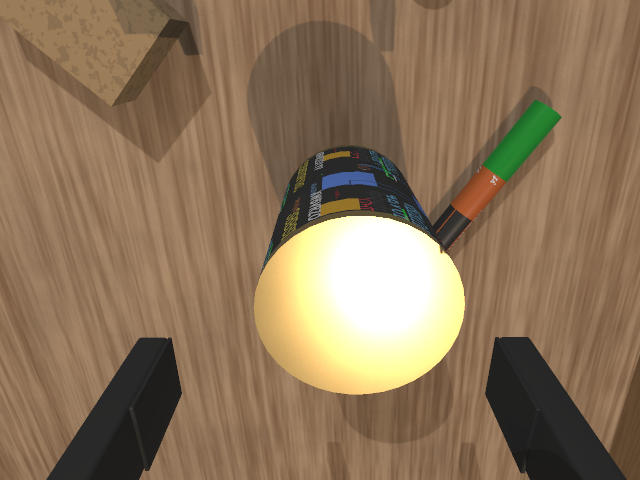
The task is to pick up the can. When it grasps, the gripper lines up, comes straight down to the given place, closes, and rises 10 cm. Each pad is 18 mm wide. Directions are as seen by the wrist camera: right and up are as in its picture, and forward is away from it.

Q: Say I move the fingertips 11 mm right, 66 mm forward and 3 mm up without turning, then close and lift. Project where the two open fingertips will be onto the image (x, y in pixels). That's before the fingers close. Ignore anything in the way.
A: (255, 313) and (452, 312)

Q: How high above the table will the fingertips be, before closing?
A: 88 mm

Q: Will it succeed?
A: Yes

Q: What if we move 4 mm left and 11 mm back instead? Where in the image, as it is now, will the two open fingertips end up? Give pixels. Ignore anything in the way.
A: (143, 379) and (489, 380)

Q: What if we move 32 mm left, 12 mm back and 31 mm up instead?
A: (25, 248) and (370, 246)

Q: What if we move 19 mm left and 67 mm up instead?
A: (104, 110) and (415, 105)

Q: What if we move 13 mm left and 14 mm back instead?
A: (98, 384) and (454, 384)

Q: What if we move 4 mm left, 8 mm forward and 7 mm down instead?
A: (170, 383) and (463, 383)

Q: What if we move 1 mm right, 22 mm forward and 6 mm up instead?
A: (203, 325) and (463, 325)

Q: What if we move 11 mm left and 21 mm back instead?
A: (92, 395) and (477, 396)
